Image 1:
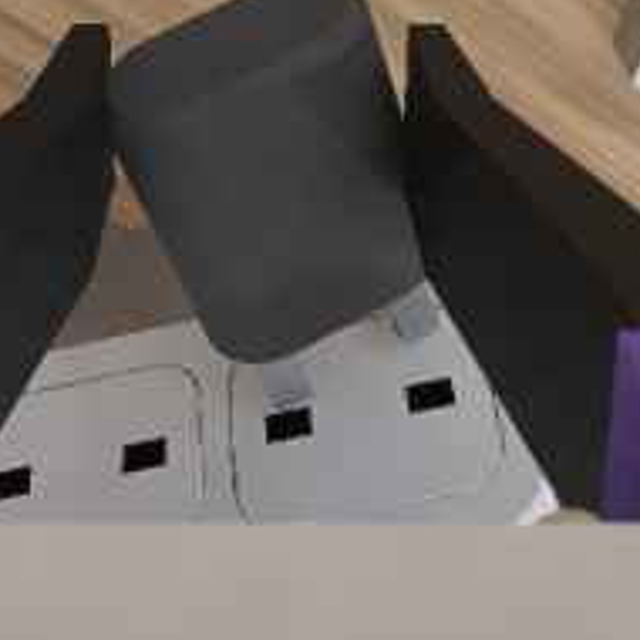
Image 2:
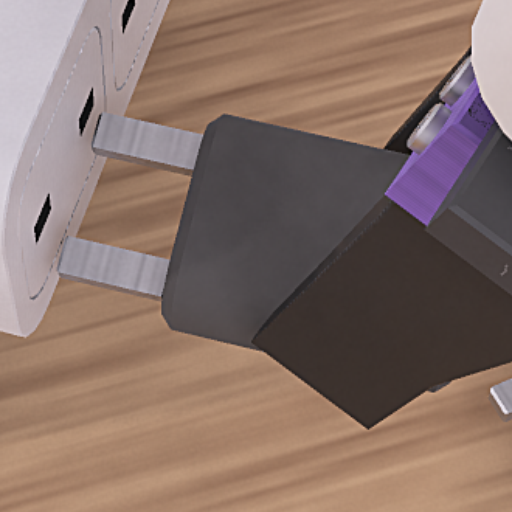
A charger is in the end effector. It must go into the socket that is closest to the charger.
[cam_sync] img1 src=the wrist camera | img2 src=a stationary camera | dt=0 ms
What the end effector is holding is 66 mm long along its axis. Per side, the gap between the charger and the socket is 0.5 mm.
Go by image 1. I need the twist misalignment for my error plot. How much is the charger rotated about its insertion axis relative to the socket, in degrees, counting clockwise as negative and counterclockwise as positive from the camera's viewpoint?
17°

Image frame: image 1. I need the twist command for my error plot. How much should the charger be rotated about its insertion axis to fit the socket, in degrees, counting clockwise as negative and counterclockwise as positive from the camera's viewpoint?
-17°

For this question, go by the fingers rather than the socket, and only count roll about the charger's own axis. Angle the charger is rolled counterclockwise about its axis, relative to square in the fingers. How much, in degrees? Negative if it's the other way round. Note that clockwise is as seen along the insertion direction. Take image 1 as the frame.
21

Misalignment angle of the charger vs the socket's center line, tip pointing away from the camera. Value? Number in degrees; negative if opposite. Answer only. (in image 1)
-3

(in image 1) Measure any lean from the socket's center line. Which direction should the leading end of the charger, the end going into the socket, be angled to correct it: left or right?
left

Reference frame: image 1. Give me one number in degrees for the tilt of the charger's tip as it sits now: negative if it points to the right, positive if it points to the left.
-2°

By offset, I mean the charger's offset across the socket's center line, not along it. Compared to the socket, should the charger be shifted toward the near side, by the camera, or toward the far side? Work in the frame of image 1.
Toward the near side, 6.3 mm.

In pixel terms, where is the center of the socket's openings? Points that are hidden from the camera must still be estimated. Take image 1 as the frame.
(359, 410)

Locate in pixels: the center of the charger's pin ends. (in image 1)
(355, 364)

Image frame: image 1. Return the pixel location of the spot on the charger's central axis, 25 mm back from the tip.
(312, 257)

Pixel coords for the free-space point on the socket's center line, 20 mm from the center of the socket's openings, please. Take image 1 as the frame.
(331, 330)

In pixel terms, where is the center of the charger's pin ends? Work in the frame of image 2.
(78, 194)

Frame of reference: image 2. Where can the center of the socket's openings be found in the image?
(65, 164)

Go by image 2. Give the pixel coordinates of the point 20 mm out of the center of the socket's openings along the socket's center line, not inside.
(182, 193)

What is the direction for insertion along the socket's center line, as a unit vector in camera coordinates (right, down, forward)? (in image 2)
[-0.95, -0.25, 0.17]

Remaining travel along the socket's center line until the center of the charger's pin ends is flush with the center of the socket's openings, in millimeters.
2.2 mm

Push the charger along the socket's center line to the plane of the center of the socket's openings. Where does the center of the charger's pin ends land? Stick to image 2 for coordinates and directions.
(66, 190)

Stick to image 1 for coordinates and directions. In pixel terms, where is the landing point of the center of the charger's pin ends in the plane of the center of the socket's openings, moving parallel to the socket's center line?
(358, 372)

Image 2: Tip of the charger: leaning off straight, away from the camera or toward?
Toward

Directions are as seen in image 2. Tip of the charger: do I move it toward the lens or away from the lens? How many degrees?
Away from the lens, 3°
